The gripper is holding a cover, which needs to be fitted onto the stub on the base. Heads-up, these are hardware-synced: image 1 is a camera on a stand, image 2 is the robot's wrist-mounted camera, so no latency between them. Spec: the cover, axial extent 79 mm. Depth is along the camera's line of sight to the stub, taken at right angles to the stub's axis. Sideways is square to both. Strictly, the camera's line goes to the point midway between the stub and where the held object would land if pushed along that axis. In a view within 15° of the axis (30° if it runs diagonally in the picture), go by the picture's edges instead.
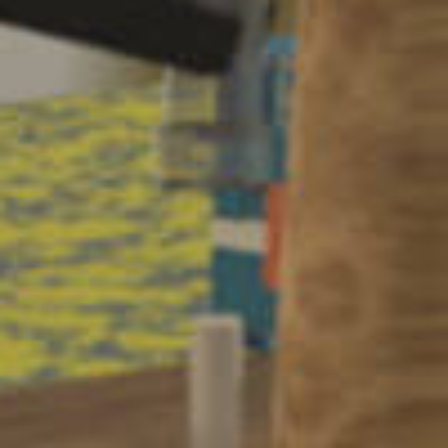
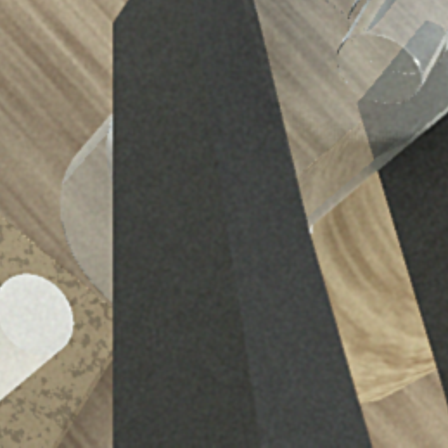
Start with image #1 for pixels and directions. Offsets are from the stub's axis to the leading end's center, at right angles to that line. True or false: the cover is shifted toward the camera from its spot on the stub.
True

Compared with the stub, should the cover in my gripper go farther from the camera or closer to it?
It should go farther from the camera.

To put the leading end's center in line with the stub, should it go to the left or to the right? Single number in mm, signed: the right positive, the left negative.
1.6

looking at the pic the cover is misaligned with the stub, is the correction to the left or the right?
to the right

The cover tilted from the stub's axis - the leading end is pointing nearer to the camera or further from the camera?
nearer
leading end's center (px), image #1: (211, 184)
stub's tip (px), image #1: (217, 319)
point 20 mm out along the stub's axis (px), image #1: (220, 206)
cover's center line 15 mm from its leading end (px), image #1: (214, 97)
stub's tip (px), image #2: (34, 314)
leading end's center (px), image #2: (159, 227)
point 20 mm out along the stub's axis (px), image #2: (129, 228)
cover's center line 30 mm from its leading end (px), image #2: (338, 52)
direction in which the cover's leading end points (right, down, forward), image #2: [-0.35, 0.53, 0.77]
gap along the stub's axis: 23.8 mm
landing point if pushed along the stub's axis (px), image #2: (43, 329)
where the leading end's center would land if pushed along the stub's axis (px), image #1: (207, 320)
